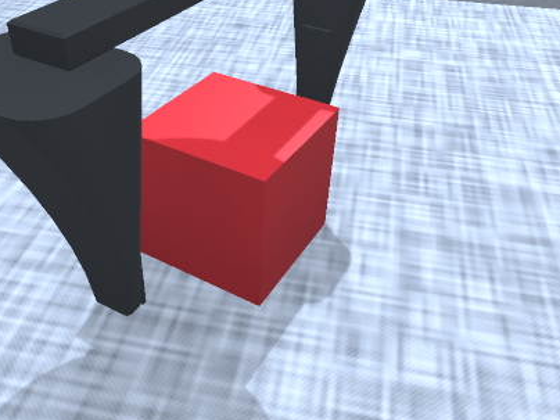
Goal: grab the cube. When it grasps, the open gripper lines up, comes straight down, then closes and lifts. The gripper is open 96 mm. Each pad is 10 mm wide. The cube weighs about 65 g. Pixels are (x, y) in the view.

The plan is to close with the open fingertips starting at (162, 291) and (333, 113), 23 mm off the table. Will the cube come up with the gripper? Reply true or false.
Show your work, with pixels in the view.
Way in: clear.
The fingers overlap it by 19 mm from their tips.
Width at the pads: 41 mm
Once gripped, the pads press on it head-on.
Weight: about 65 g
Center of mass: (235, 182), 9 mm horizontally from the middle of where it's gripped
The pads can hold that.
Answer: true
